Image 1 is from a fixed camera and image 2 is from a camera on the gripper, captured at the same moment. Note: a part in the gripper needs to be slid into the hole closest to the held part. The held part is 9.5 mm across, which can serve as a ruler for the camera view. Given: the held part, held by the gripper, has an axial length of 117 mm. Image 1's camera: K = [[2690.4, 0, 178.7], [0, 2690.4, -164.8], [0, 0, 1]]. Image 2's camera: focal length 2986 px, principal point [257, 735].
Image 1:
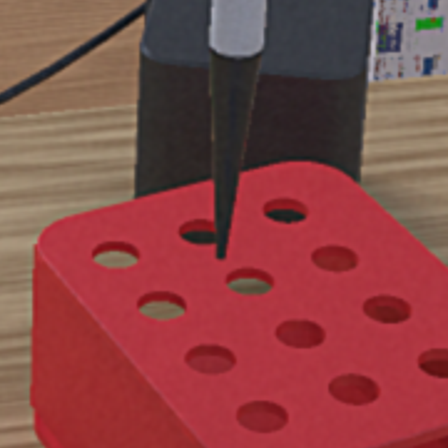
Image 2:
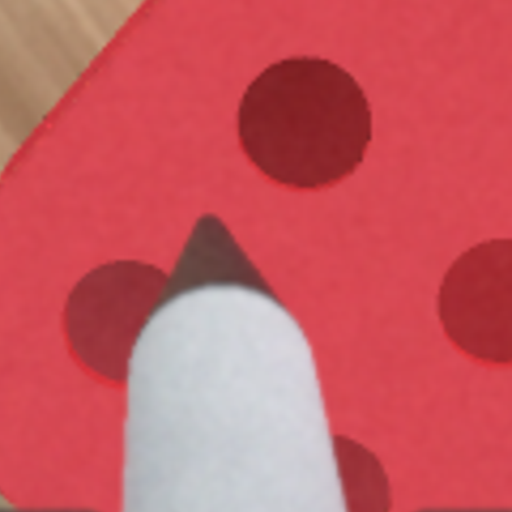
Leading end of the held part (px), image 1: [220, 257]
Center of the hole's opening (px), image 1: [210, 359]
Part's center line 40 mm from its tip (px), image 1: [235, 61]
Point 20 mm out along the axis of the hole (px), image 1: [215, 270]
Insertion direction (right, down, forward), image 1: [-0.04, 0.91, 0.41]
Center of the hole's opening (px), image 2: [304, 125]
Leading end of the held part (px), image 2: [209, 228]
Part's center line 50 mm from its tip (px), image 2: [224, 409]
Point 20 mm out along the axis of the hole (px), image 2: [298, 169]
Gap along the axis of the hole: 27 mm
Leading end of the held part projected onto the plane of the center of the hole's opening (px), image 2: [226, 162]
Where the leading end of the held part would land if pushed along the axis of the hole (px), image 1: [213, 378]
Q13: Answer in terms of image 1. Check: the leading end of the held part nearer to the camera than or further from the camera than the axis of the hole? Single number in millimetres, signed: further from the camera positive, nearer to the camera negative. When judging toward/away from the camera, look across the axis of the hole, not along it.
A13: -6
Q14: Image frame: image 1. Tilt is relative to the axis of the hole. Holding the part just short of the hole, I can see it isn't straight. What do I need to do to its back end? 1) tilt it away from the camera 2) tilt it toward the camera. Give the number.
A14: 2
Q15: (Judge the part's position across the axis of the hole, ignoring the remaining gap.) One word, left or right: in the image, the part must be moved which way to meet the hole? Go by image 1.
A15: left
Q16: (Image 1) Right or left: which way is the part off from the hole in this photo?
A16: It's off to the right.
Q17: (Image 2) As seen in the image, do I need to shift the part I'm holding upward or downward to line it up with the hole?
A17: upward
